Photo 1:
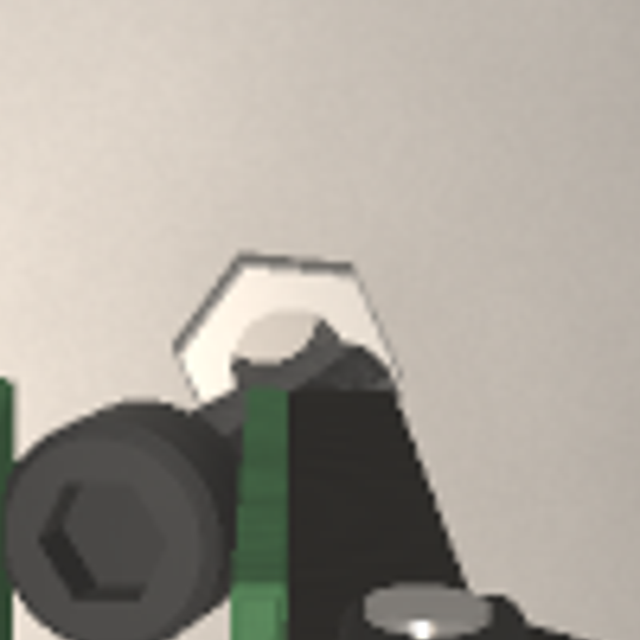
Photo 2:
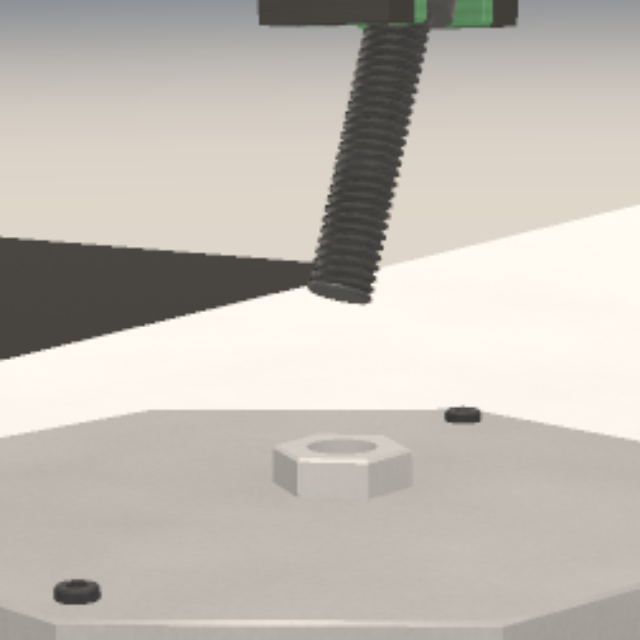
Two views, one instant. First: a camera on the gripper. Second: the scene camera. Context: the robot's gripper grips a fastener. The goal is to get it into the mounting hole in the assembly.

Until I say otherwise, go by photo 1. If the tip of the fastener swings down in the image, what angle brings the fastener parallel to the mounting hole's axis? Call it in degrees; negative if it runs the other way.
-1

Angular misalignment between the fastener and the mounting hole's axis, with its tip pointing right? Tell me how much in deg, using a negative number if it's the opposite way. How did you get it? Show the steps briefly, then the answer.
Tip at [344, 399]
30 mm back along its center line: [182, 494]
If it were straight, that would be at [397, 504]
The difference has a component of 212.1 px left
At about 18.19 px/mm, that's 212.1 / 18.19 = 11.7 mm
Its tail end leans asin(11.7 / 30) = 23° that way, so its tip points right
=> +23

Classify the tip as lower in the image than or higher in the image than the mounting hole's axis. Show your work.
Tip at [344, 399], mounting hole at [290, 366]
Gap along the axis ≈ 18.4 mm
Pushed straight in, it lands at [319, 350]
Its miss has a component of 15.8 px up in the image
Scale that way ≈ 13.75 px/mm
Offset = 15.8 / 13.75 = 1.1 mm
=> higher
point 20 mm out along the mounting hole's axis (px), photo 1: [314, 422]
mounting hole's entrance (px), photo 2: [342, 446]
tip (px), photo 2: [339, 295]
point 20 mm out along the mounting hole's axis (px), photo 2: [340, 279]
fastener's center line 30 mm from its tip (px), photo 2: [392, 51]
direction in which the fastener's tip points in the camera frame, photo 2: [-0.22, 0.96, -0.15]
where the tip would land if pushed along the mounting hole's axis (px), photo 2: [340, 450]

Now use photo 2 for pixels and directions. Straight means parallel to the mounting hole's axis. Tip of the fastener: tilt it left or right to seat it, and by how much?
Right by 12°
